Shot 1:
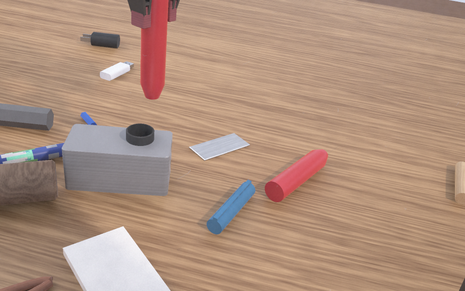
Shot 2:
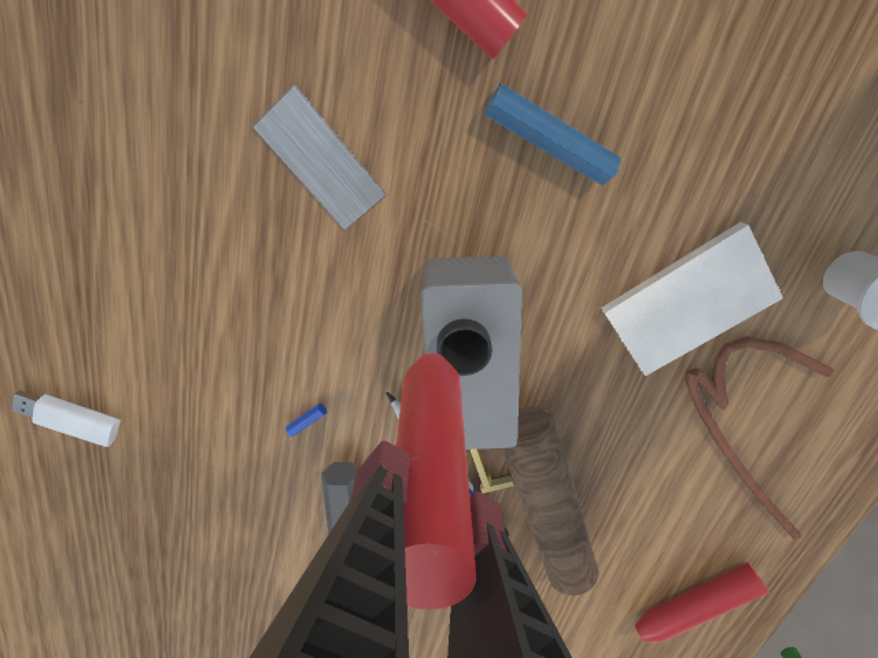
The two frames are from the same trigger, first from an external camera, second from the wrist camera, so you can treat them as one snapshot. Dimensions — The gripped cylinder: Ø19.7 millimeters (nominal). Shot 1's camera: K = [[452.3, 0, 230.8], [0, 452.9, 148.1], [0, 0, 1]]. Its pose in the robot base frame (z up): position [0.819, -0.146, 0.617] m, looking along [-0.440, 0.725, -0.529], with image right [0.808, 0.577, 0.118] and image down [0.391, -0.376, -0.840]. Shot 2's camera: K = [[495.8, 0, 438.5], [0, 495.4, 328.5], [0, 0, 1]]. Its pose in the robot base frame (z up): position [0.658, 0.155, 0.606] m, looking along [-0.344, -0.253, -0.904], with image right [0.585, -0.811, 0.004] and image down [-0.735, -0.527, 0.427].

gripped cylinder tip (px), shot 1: (152, 96)
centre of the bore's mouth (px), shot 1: (140, 130)
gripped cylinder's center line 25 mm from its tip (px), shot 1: (153, 68)
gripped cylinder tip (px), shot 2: (432, 366)
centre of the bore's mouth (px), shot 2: (464, 352)
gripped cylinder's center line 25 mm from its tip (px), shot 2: (431, 405)
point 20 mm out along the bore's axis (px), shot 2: (467, 376)
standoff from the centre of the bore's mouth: 25.5 mm
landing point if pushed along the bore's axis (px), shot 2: (432, 336)
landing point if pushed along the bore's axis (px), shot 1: (151, 123)
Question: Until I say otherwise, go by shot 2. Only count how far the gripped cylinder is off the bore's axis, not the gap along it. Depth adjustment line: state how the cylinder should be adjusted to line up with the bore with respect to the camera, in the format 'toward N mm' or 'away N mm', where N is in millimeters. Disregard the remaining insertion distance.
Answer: away 8.0 mm
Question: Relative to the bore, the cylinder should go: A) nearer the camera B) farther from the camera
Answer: B
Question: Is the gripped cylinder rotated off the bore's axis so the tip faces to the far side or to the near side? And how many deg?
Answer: 0°
